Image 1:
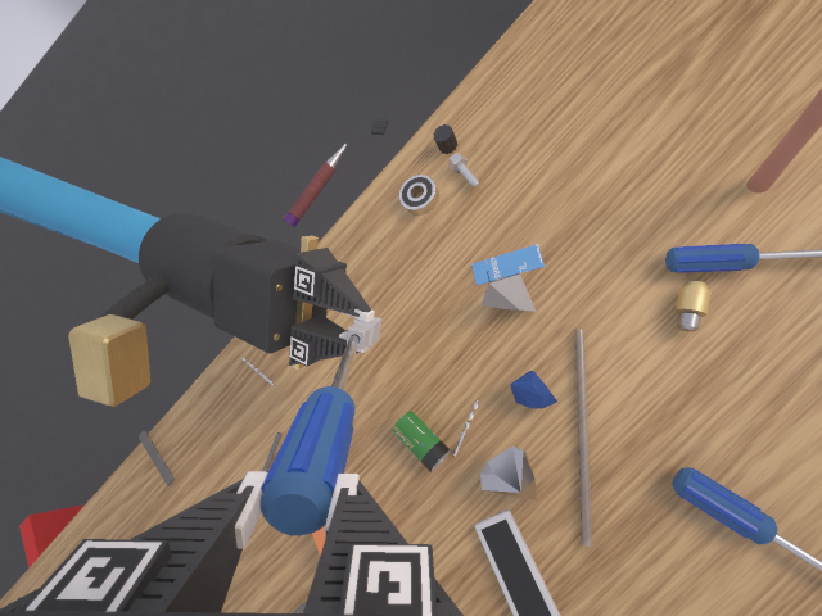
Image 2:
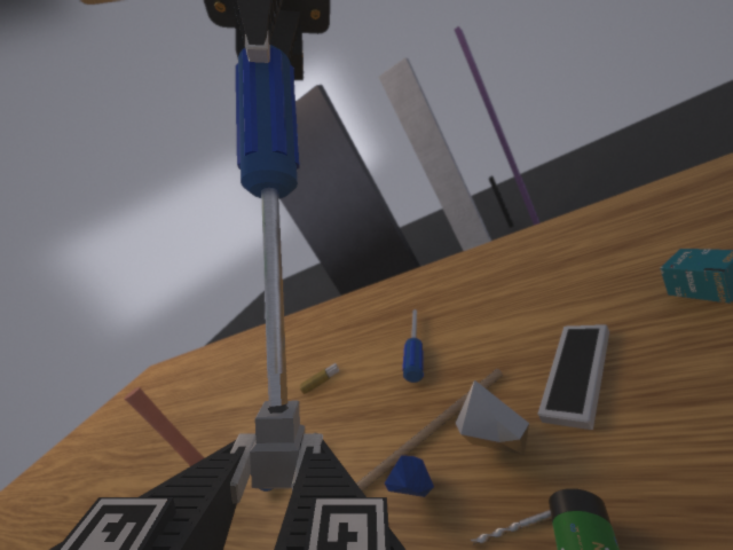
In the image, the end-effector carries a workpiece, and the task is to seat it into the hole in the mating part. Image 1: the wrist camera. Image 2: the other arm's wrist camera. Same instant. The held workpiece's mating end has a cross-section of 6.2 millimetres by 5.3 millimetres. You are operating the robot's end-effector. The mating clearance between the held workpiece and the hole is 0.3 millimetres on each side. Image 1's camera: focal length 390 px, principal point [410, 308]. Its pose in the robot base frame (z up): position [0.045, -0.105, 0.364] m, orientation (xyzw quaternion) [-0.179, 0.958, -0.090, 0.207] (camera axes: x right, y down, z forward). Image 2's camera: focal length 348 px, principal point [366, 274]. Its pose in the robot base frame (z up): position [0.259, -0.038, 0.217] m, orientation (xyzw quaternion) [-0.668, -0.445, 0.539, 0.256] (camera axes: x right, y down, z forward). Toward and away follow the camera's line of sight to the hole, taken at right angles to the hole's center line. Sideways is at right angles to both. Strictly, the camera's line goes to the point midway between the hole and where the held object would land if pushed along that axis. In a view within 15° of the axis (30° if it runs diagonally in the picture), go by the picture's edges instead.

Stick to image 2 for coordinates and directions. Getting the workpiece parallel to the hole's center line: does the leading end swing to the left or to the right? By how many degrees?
Left, 0.1 deg

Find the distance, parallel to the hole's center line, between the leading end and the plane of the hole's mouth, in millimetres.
1.0 mm

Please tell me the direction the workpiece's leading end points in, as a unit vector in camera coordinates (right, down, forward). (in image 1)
[-0.01, -0.28, 0.96]

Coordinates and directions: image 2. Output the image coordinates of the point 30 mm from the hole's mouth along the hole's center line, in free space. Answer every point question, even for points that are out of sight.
[274, 316]

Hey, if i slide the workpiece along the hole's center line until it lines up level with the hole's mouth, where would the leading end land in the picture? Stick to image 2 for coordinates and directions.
[278, 408]

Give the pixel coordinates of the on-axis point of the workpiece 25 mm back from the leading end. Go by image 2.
[275, 327]

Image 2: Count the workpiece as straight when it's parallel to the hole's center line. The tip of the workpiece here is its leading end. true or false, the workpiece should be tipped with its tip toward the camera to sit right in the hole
false

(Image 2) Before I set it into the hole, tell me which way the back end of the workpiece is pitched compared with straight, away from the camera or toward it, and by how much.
Away from the camera by 20.1°

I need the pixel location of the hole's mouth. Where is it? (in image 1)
[355, 339]

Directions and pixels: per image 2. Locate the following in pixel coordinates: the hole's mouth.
[278, 408]

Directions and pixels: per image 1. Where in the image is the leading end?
[354, 339]

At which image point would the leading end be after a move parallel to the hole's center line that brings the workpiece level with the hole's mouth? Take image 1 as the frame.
[355, 339]

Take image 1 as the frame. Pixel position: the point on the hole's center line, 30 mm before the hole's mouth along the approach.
[329, 359]

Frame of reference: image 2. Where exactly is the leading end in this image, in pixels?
[278, 405]

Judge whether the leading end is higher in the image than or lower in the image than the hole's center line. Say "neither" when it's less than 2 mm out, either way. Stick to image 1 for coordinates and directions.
neither
